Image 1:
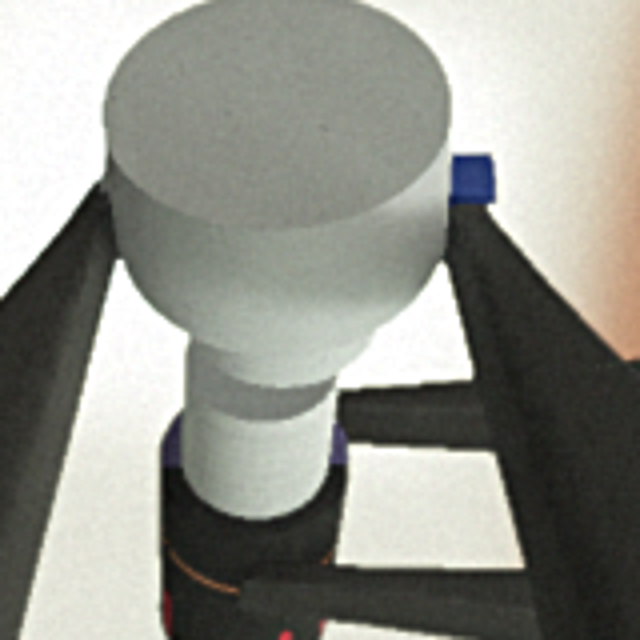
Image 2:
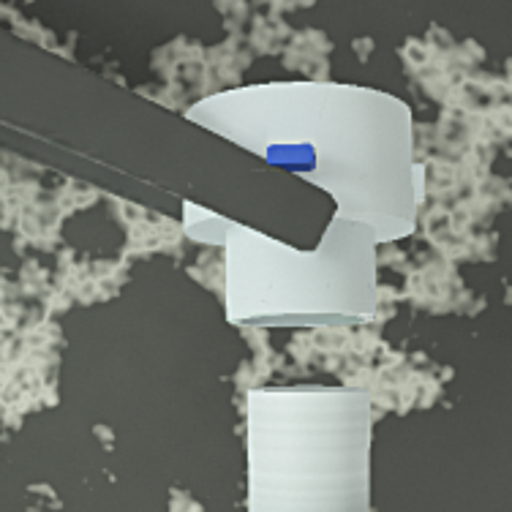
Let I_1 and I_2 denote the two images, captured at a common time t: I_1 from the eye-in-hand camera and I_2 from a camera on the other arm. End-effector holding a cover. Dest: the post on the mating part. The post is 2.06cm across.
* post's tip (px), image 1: (261, 358)
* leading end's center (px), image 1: (284, 308)
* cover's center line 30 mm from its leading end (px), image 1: (278, 133)
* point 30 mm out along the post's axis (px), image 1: (273, 196)
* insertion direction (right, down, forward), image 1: [-0.06, 0.69, 0.72]
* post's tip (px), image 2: (309, 388)
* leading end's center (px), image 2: (301, 320)
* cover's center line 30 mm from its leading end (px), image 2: (298, 146)
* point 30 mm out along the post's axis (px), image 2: (309, 212)
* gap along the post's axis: 12 mm
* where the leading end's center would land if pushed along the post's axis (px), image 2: (301, 389)
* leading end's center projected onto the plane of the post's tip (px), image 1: (279, 366)

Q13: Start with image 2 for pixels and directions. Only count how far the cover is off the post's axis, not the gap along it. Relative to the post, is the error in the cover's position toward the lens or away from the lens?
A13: Toward the lens

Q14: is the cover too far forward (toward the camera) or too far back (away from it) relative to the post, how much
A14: too far forward, 2 mm

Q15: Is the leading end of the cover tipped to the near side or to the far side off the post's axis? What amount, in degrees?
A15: near side, 4.7 deg

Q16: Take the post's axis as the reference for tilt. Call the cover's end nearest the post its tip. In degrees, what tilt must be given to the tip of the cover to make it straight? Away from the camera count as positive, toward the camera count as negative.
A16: +4.7°

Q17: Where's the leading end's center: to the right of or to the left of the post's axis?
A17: left

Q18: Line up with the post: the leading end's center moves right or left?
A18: right
